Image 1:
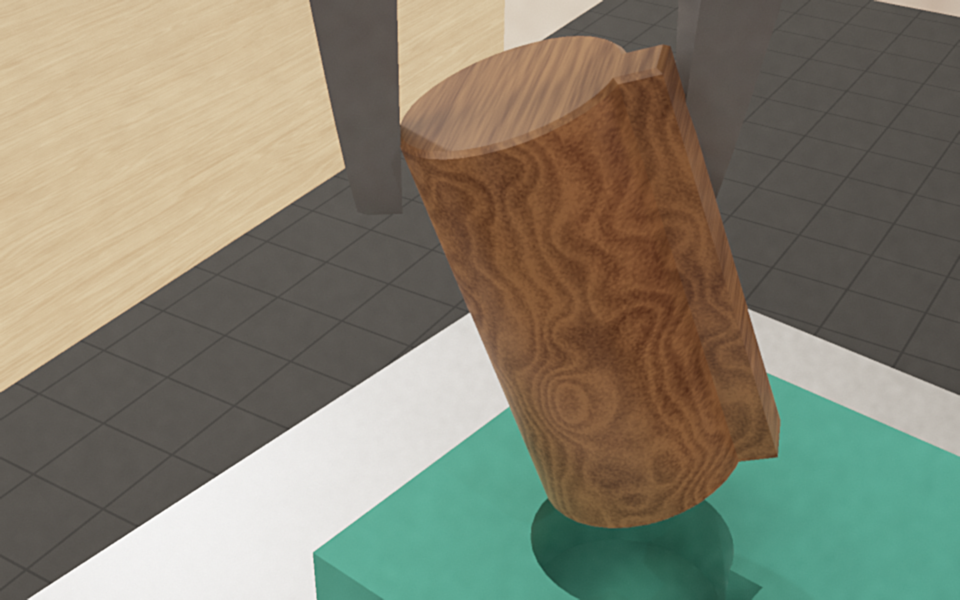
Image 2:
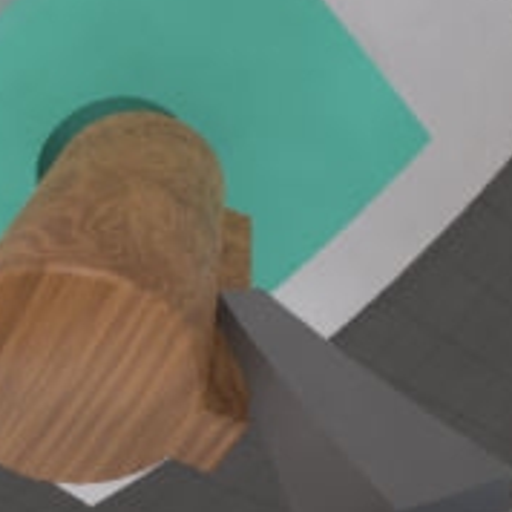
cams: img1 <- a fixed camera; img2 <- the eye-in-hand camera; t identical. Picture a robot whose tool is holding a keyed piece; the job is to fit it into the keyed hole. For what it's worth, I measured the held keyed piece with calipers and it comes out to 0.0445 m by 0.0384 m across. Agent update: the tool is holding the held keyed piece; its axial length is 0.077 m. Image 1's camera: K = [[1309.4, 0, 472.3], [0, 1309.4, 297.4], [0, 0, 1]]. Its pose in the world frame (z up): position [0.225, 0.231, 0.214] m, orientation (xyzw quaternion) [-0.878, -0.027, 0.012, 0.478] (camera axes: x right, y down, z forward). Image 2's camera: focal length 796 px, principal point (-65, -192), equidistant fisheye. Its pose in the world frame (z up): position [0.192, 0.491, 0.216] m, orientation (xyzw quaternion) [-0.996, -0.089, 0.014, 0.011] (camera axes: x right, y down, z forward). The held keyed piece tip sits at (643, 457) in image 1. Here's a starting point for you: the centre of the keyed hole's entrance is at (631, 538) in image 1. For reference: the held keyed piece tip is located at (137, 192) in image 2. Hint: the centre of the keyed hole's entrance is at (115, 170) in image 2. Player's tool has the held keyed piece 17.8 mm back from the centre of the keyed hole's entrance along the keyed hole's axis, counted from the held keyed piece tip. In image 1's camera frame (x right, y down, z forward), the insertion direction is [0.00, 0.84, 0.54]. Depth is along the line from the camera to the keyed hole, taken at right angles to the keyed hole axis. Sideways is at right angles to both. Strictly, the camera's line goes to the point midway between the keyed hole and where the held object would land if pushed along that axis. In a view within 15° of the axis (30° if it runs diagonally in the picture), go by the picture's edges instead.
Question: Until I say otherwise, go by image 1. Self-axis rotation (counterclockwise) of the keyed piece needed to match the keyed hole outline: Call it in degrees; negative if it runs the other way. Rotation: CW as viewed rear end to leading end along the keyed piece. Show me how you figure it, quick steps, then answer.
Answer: Across its leading end, its midline runs from (535, 469) to (758, 444)
Matched to the keyed hole, that would run from (555, 436) to (742, 481)
So it's rolled about 26° counterclockwise
So: -26
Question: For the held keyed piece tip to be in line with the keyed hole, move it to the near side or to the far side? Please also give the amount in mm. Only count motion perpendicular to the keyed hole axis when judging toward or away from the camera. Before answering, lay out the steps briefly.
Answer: Image 1: leading end at (643, 457), keyed hole at (631, 538)
Image 2: leading end at (137, 192), keyed hole at (115, 170)
Let g be the gap along the axis, d the offset away from image 1's camera, and s the offset to the right in image 1
s ≈ 0.7 mm
In image 1 it looks 14.9 mm out along the axis: 0.73 g + 0.68 d = 14.9
In image 2 it looks 6.6 mm out along the axis: 0.46 g - 0.67 d + 0.59 s = 6.6
Solving: g = 17.7 mm, d = 2.9 mm
So: near side, 2.9 mm
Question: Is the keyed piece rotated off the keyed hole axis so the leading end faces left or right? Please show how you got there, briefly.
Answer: Leading end at (643, 457)
50 mm back along its center line: (560, 232)
If it were straight, that would be at (666, 222)
The difference has a component of 104.3 px left
At about 6.08 px/mm, that's 104.3 / 6.08 = 17.2 mm
Its rear end leans asin(17.2 / 50) = 20° that way, so its leading end points right
So: right
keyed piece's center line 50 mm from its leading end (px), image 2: (97, 298)
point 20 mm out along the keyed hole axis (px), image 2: (132, 207)
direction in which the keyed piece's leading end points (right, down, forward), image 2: [0.36, 0.10, 0.93]
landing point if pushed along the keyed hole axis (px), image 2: (122, 160)
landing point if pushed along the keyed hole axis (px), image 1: (636, 529)
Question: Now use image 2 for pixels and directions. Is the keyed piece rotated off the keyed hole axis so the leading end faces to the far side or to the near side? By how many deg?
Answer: far side, 13°
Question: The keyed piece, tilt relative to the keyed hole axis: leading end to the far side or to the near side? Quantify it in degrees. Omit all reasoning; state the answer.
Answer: far side, 13°
